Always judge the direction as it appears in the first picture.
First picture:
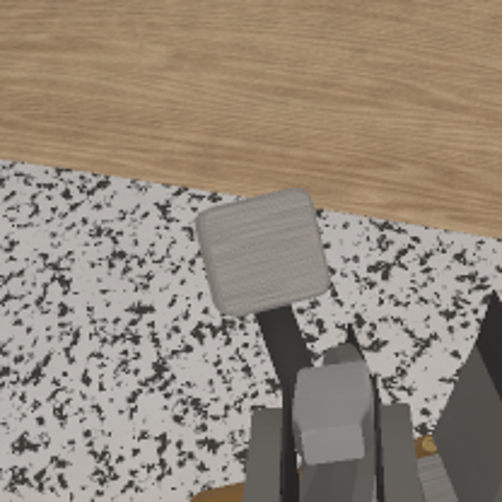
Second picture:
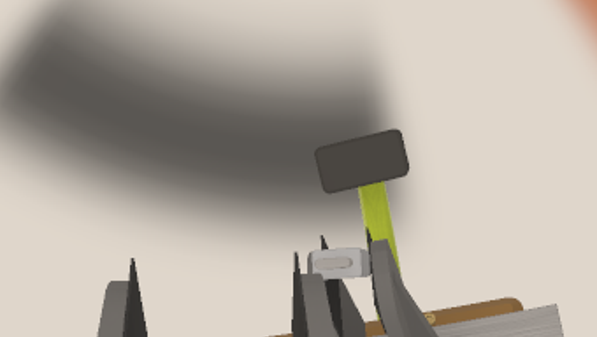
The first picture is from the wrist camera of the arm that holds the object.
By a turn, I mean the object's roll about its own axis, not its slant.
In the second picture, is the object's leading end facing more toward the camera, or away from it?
toward

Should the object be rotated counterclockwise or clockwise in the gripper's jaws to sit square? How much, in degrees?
5.5° clockwise
